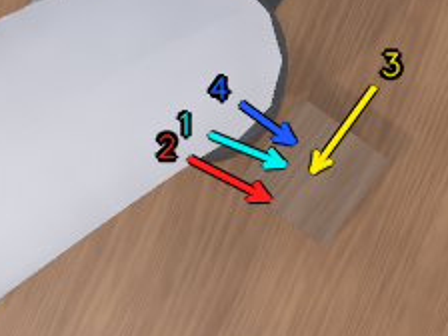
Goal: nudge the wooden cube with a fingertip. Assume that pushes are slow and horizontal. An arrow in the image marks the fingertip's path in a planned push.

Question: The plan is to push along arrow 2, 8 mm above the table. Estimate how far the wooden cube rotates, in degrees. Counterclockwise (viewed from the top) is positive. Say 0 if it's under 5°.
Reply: 15
